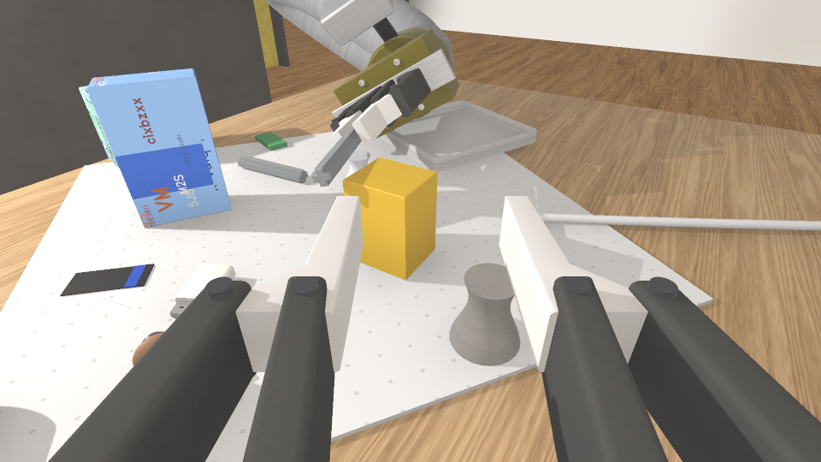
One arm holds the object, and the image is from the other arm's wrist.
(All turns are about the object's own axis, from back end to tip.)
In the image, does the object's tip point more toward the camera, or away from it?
toward

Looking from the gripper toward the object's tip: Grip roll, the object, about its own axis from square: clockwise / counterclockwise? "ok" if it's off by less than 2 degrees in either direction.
counterclockwise
